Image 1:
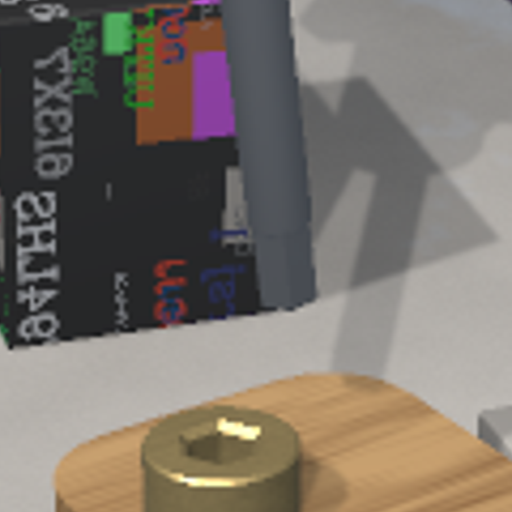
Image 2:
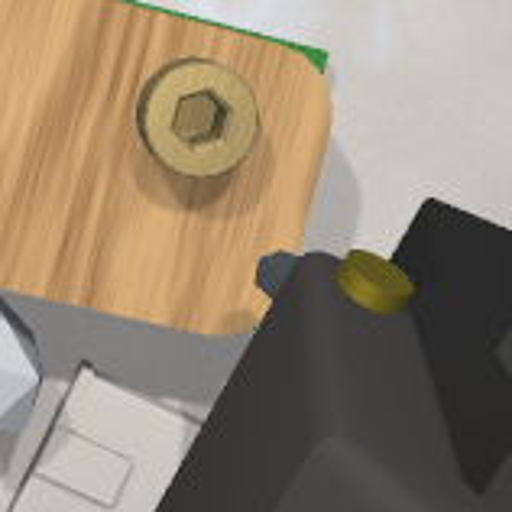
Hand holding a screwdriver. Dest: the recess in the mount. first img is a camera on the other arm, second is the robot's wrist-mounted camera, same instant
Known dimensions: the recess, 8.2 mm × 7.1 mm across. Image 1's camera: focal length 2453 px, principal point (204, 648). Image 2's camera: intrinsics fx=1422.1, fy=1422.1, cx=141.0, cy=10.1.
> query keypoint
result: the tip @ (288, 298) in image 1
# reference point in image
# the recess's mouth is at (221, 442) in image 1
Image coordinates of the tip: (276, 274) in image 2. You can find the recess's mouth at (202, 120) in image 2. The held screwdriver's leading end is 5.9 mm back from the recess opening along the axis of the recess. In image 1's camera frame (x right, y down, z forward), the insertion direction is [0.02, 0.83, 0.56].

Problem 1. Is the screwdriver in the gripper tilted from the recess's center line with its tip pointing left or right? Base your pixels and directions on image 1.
Right
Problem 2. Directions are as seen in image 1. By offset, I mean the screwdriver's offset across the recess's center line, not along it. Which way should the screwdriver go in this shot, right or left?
It should go left.
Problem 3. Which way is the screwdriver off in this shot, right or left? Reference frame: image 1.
It's off to the right.
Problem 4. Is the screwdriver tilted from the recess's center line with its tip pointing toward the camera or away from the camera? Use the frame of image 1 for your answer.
Away
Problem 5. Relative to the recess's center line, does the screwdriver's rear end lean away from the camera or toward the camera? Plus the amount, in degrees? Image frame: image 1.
Toward, 2.7°
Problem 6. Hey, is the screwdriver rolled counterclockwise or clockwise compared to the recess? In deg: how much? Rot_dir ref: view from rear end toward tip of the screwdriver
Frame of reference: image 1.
Counterclockwise, 2.8°
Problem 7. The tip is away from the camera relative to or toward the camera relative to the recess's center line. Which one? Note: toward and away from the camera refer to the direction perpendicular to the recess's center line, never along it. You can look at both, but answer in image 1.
Away
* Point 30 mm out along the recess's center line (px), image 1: (215, 181)
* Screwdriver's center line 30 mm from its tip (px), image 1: (260, 49)
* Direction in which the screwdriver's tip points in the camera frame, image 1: [0.12, 0.80, 0.59]
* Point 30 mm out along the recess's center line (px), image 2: (247, 151)
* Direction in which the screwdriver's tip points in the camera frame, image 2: [-0.19, 0.05, 0.98]
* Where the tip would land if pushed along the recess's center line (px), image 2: (266, 264)
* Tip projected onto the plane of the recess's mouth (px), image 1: (289, 345)
